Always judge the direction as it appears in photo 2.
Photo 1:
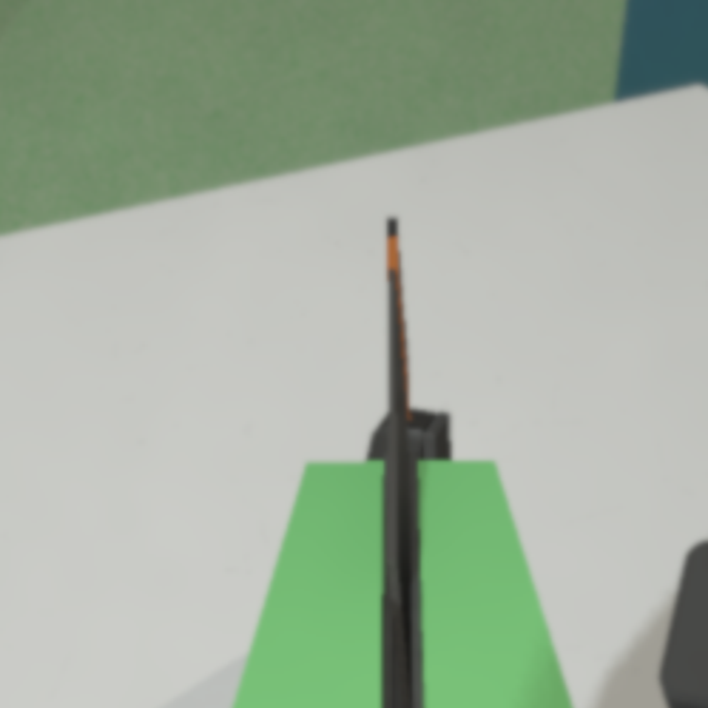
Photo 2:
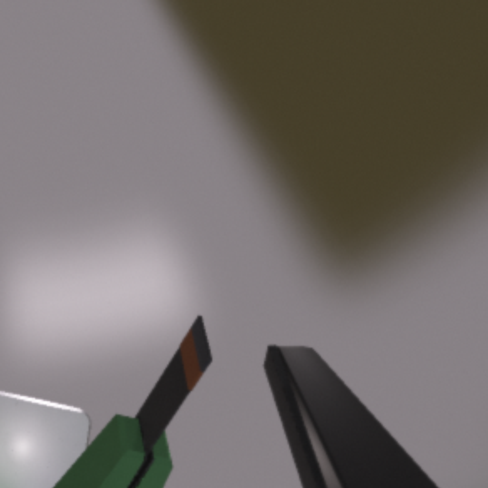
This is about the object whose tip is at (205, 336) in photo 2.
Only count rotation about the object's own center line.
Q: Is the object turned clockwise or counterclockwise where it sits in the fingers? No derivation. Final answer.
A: Clockwise
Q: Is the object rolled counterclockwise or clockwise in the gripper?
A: Clockwise
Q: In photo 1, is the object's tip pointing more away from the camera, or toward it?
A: Away
